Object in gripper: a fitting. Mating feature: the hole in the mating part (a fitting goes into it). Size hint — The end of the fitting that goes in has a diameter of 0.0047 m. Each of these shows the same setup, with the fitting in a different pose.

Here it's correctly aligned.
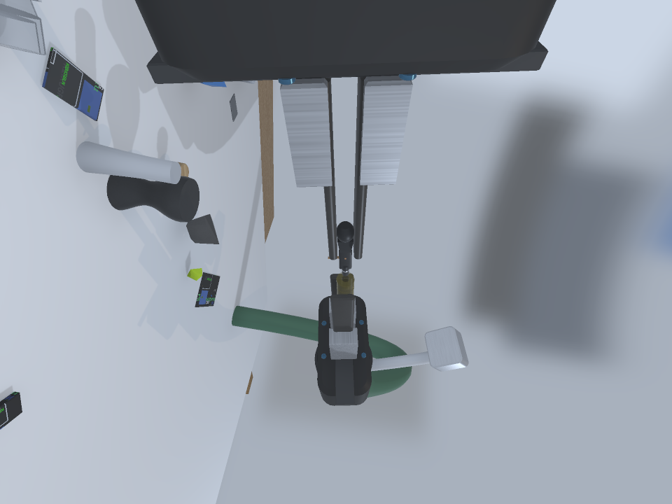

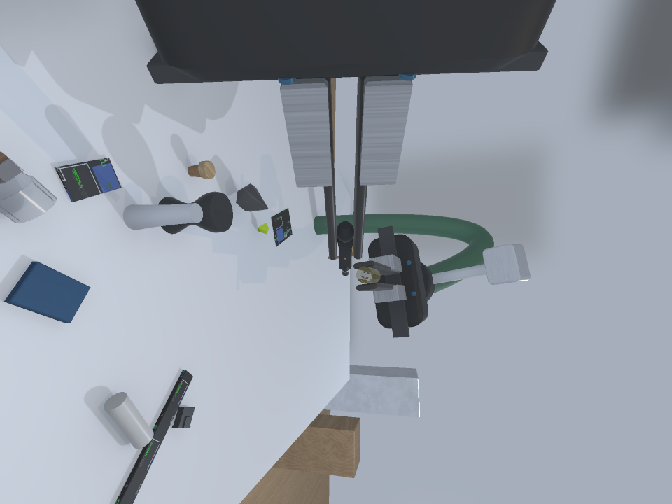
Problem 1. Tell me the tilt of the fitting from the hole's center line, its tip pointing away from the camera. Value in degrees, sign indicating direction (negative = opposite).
15
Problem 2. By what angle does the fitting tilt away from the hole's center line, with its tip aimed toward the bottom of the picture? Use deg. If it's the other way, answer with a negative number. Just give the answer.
32
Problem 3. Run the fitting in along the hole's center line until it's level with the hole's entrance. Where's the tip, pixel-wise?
(357,275)

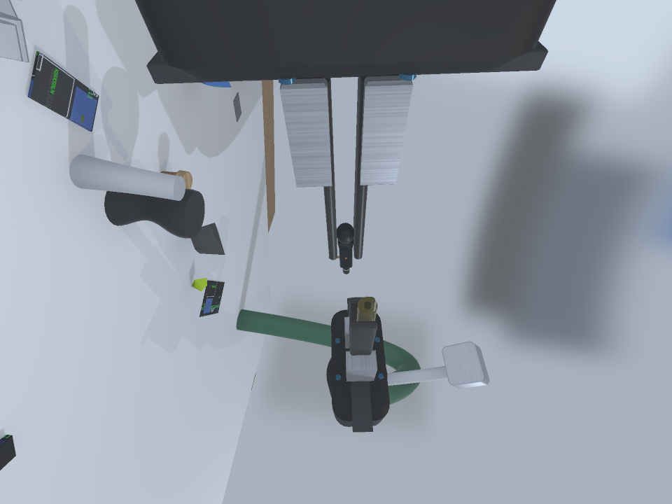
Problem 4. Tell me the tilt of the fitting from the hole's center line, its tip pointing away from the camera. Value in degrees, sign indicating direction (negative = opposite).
2
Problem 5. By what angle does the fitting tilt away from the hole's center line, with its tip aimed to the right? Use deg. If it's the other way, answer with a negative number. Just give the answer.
0
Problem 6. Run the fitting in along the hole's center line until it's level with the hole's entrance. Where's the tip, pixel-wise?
(346,271)

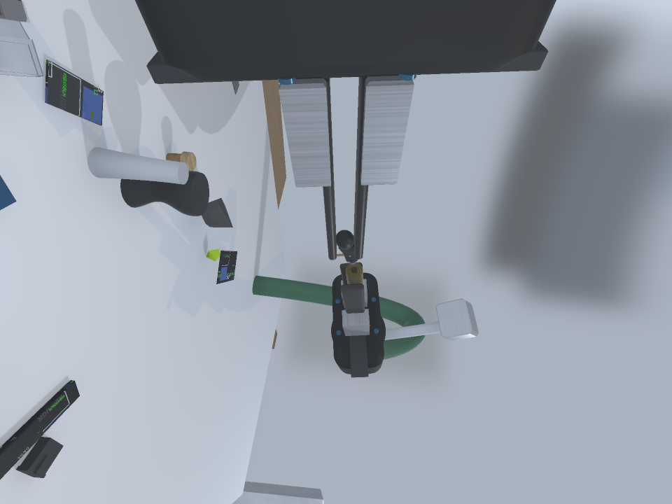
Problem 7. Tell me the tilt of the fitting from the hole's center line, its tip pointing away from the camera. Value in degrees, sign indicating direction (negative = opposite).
8
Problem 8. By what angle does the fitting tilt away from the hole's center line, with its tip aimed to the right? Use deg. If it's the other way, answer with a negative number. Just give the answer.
4
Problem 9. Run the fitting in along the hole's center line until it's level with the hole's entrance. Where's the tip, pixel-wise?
(354,269)

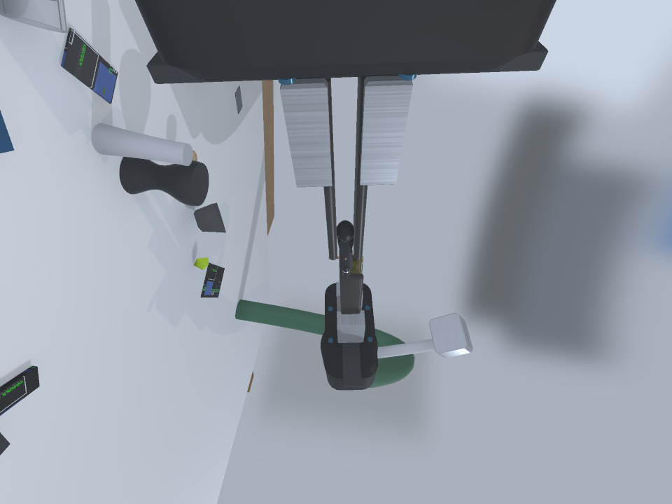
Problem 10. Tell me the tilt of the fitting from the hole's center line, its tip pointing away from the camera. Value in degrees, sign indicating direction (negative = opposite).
-1
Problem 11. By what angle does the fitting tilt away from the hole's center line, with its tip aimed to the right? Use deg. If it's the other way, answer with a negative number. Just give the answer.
1
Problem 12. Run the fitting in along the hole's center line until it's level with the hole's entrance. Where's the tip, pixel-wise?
(346,275)

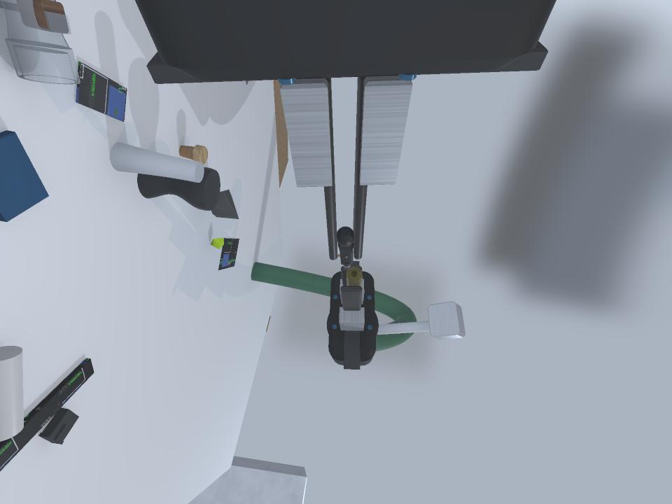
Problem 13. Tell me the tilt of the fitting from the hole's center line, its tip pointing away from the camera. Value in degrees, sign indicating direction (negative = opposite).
0
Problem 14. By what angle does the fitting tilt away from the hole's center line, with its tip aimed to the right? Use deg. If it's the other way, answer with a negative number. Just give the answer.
0
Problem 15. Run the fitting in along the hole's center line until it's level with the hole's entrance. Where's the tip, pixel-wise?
(348,281)

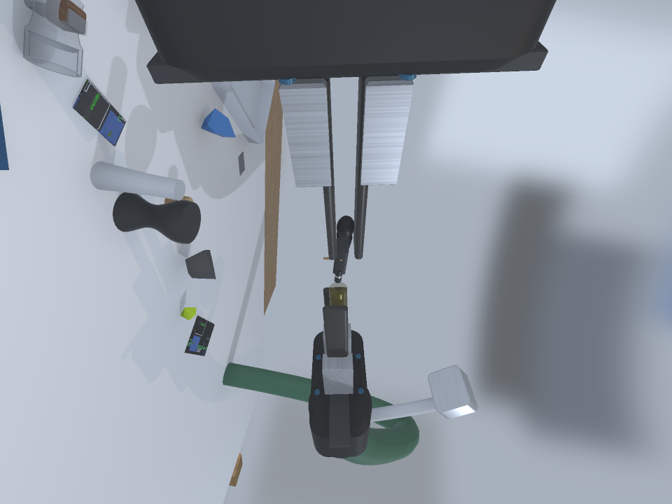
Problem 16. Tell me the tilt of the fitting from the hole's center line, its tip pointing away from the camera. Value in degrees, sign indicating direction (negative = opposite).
0
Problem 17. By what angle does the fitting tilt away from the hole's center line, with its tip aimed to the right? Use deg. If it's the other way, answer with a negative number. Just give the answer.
-7
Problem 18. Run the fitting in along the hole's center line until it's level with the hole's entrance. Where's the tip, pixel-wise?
(338,289)

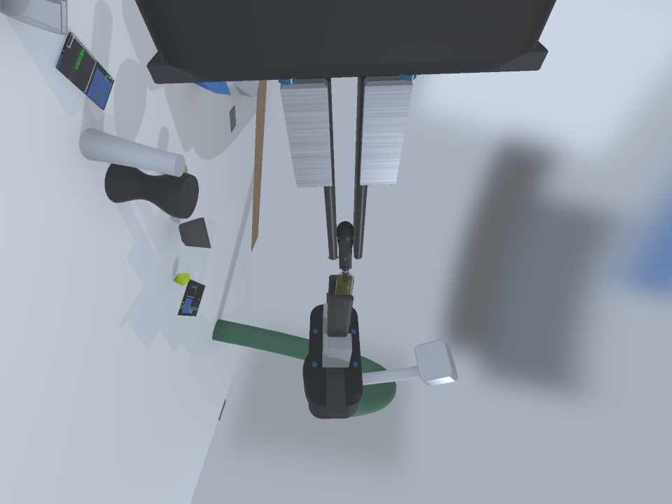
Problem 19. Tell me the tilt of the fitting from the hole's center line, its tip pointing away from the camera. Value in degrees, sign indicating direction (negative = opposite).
5
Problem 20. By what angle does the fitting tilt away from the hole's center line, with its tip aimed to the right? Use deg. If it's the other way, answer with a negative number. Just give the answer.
4
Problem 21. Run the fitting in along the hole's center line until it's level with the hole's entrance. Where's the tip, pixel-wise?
(344,279)
